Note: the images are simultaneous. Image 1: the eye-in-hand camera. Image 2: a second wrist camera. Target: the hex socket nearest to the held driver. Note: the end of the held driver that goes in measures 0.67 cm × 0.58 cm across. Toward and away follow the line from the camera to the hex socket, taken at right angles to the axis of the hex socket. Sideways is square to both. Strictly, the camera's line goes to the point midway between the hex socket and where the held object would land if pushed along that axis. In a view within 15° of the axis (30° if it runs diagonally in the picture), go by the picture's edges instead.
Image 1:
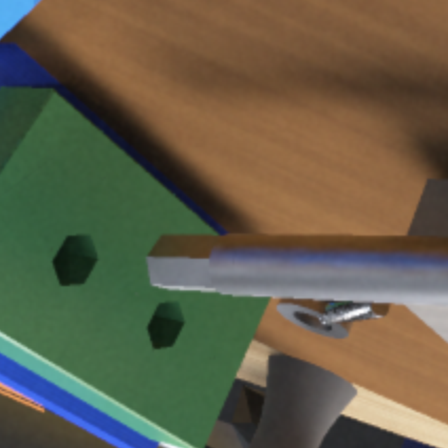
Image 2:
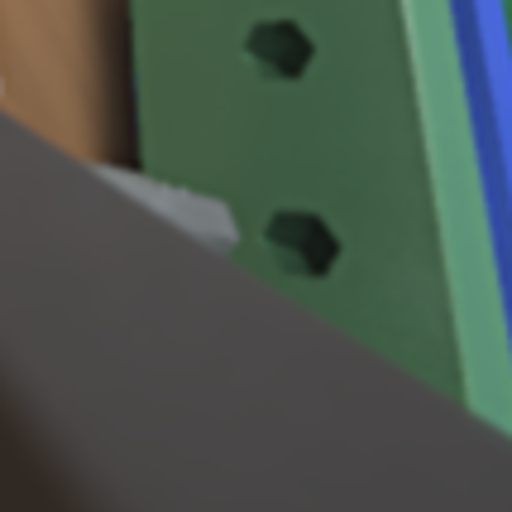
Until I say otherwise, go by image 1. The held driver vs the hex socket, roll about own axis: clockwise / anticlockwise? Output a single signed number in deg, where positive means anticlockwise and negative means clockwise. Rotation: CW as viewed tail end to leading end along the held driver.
-13

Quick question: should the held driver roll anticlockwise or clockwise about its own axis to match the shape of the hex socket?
Anticlockwise

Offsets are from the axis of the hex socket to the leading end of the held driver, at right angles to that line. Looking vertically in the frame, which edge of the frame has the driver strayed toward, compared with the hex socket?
The top edge

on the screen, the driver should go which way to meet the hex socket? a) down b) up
a

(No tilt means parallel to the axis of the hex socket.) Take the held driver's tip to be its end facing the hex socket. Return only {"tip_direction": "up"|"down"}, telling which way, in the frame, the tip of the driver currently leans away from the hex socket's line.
{"tip_direction": "down"}

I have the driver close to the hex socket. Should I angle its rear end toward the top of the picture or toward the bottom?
Bottom
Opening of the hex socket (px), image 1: [75, 260]
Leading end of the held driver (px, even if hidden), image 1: [163, 261]
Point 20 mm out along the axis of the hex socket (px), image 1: [188, 280]
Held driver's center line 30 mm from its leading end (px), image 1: [377, 268]
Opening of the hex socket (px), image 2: [300, 243]
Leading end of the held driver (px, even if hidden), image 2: [205, 229]
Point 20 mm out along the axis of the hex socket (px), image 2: [196, 210]
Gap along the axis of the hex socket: 16 mm
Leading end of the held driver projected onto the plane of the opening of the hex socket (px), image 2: [287, 254]
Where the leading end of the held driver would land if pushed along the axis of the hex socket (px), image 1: [74, 246]

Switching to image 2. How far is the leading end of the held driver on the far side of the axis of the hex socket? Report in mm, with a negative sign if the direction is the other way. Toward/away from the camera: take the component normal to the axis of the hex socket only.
+1
